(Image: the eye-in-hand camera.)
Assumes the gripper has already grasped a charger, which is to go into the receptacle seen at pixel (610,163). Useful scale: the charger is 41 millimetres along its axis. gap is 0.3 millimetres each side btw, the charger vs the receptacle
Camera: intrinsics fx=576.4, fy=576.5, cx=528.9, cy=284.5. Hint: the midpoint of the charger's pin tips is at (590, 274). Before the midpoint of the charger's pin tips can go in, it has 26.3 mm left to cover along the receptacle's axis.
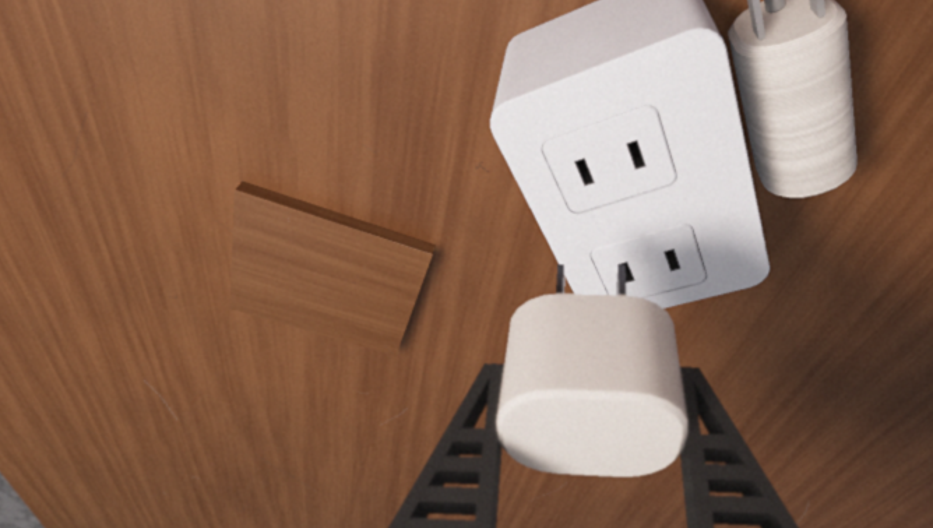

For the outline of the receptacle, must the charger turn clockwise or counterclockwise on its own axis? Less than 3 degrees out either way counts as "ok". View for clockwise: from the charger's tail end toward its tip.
counterclockwise
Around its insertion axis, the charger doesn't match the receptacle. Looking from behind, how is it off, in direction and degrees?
Clockwise by 21°
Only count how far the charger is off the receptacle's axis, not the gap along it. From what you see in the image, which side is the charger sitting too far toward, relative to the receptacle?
The left
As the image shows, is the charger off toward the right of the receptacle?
No
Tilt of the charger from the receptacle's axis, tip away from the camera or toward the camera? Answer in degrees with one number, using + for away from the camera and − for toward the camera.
0
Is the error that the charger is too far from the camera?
Yes
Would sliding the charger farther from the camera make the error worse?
Yes
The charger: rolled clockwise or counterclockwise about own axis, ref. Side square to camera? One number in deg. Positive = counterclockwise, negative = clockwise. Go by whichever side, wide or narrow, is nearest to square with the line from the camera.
-2
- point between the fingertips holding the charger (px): (589, 372)
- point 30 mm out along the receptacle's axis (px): (616, 243)
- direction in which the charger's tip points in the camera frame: [0.08, -0.69, 0.72]
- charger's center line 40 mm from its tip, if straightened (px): (595, 435)
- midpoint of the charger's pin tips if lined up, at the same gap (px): (615, 232)
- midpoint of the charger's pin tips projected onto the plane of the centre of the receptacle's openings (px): (588, 203)
